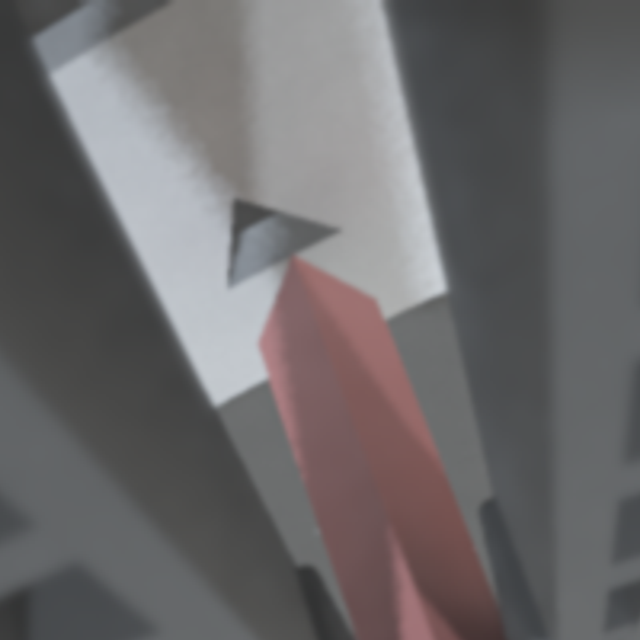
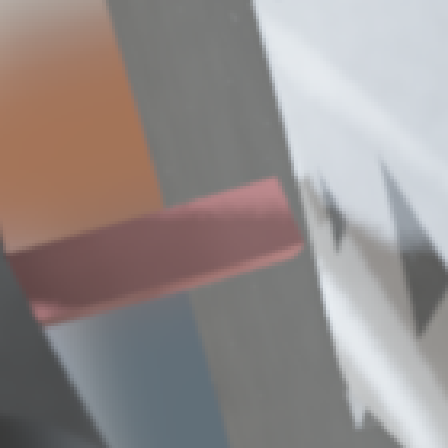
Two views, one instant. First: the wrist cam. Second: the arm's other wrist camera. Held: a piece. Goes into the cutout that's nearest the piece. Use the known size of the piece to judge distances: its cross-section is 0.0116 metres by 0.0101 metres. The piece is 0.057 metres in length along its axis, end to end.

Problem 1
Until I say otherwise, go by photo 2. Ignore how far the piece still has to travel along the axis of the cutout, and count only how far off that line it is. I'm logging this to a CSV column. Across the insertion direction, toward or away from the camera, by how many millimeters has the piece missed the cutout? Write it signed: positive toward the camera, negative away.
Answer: -5

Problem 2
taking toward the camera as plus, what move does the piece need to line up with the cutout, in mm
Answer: +5 mm
